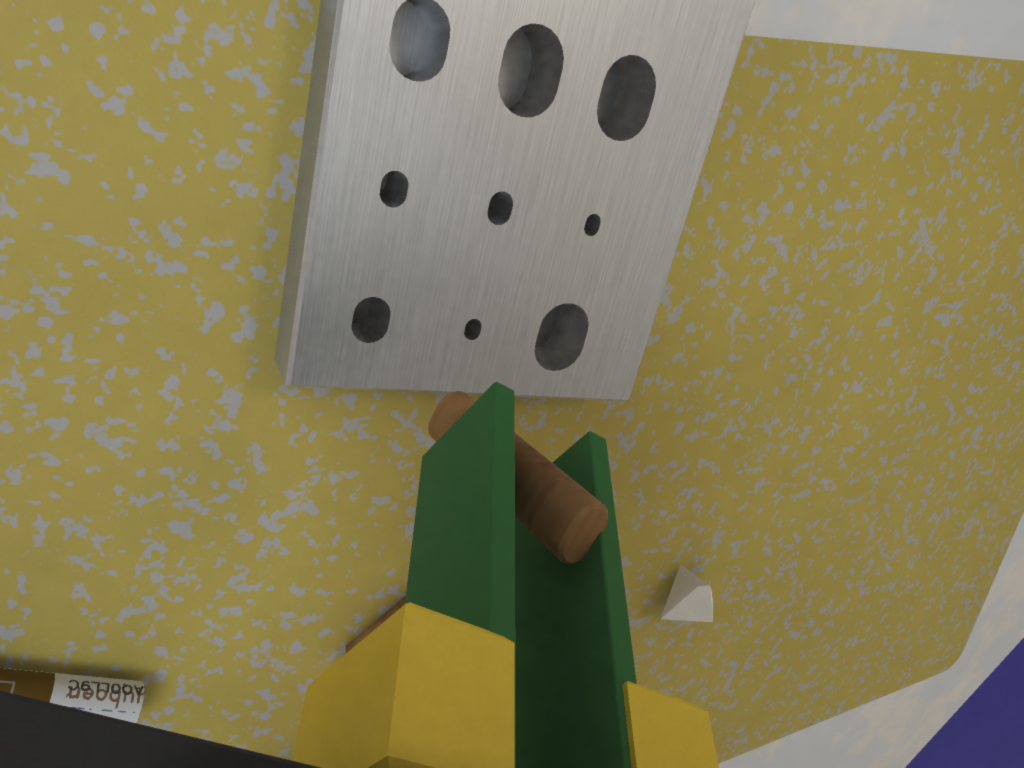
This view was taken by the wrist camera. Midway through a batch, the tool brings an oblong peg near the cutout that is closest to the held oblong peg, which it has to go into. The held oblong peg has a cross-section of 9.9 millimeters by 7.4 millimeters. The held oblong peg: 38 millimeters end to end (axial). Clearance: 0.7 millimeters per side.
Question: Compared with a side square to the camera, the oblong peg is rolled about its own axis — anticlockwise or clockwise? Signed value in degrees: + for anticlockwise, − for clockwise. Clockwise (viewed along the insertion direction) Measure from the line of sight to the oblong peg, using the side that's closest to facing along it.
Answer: 16.2

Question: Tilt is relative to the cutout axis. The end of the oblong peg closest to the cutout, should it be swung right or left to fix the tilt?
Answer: It should be swung right.

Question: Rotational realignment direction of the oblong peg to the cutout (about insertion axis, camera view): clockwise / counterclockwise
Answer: counterclockwise

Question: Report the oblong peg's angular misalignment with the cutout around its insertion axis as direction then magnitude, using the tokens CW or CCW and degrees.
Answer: CW 20.3

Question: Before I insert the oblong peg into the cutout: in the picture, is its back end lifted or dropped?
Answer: Dropped

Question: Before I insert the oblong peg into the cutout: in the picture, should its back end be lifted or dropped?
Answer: Lifted

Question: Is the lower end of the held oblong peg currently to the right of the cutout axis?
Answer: yes

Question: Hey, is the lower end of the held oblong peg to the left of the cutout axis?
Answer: no

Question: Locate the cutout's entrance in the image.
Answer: (371, 320)

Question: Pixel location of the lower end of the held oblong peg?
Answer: (448, 414)

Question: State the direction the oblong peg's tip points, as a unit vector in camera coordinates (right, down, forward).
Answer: [-0.56, -0.41, 0.72]

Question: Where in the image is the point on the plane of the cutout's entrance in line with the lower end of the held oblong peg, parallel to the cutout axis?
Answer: (374, 318)

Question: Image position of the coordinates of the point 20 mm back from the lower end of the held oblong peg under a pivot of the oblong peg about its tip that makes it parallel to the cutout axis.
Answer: (492, 472)

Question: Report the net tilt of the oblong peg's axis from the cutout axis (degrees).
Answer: 10.3
